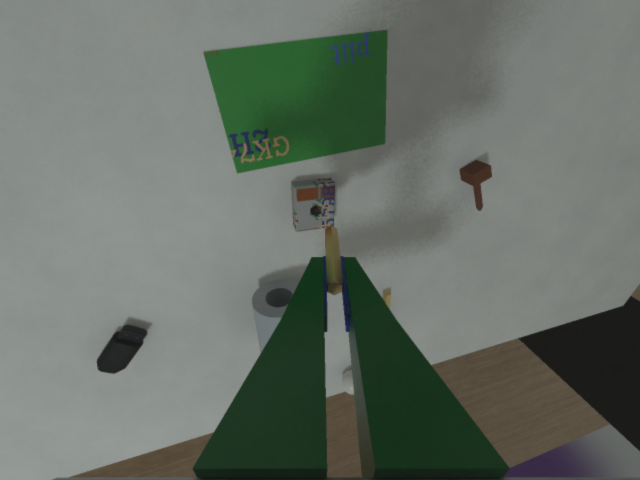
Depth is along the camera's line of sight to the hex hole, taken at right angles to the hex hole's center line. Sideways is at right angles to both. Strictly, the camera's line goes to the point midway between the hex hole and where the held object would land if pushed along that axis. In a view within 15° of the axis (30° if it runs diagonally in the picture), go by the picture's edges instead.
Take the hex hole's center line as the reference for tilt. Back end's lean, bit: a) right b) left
b

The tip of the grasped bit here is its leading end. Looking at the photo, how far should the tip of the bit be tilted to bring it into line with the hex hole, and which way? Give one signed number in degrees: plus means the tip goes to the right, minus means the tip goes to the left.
-14°

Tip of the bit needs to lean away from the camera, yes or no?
No

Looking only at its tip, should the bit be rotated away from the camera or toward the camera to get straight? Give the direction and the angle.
Toward the camera, 9°
